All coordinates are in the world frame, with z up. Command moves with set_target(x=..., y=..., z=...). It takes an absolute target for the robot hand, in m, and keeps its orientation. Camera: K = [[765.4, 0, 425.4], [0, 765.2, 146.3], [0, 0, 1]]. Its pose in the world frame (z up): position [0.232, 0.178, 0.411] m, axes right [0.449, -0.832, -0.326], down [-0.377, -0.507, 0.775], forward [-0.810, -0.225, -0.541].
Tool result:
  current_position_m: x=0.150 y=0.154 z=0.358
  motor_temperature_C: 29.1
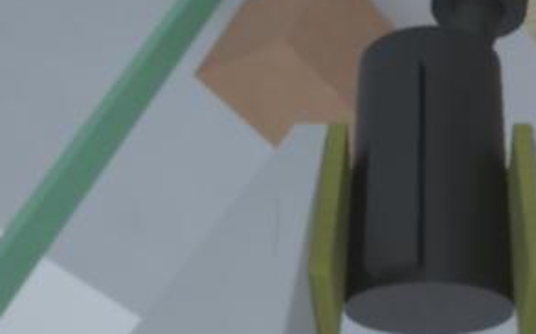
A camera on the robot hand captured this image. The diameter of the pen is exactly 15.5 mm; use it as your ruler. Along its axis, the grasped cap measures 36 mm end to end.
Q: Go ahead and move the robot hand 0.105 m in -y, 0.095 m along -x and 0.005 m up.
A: set_target(x=0.055, y=0.049, z=0.363)
